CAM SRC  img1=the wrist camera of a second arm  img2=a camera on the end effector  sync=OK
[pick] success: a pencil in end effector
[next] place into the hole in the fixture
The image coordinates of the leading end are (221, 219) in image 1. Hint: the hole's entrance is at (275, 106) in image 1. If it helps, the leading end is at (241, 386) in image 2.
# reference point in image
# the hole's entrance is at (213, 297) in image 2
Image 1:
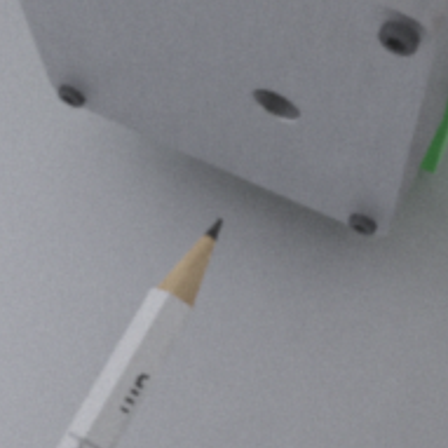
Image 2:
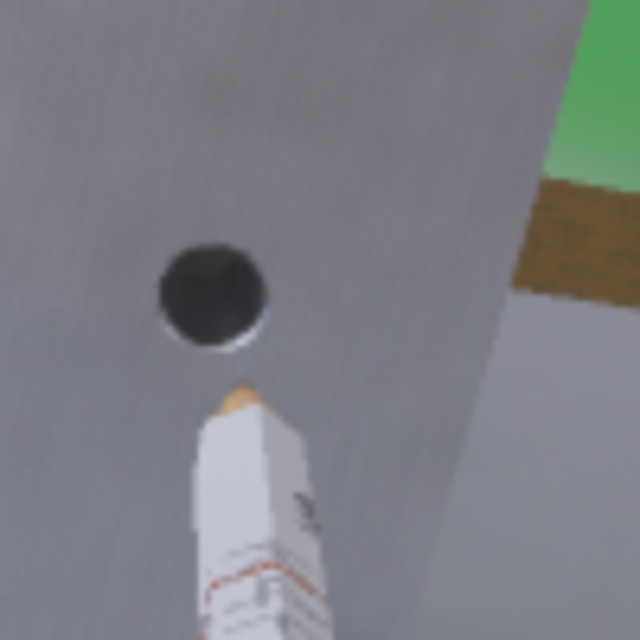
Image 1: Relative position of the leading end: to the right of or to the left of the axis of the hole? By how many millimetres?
Right, 0.8 mm

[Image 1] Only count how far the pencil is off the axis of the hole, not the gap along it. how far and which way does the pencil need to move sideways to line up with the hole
0.8 mm left

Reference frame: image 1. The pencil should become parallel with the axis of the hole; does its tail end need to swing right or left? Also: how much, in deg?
Right, 3 degrees

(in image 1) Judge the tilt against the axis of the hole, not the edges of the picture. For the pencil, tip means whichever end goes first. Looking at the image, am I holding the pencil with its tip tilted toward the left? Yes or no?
No
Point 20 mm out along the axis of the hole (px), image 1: (227, 198)
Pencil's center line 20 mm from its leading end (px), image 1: (164, 315)
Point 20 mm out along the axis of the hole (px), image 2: (229, 368)
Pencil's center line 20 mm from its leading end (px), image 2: (249, 469)
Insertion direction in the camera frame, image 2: [-0.08, -0.41, 0.91]
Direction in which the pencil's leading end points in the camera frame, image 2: [-0.03, -0.40, 0.92]
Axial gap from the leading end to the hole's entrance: 24.0 mm
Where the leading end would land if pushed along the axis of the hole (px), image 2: (221, 300)
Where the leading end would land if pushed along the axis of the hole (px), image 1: (279, 107)
